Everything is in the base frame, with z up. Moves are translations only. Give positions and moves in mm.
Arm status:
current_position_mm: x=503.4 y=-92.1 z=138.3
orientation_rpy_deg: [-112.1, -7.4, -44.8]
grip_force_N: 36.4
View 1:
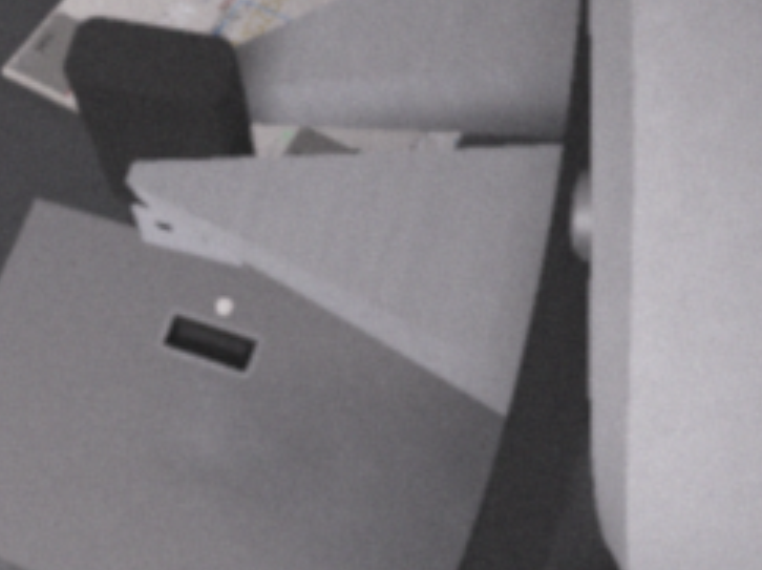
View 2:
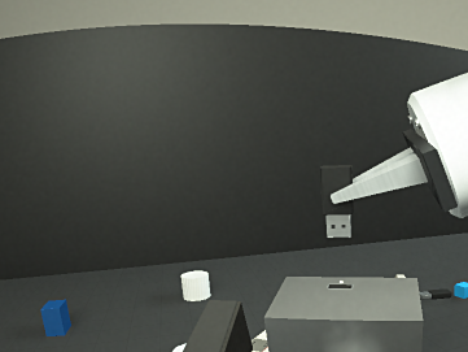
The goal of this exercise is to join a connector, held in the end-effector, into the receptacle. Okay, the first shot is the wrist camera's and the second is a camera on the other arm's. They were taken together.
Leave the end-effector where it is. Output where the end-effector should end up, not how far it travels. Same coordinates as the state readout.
x=503.4 y=-92.1 z=138.3
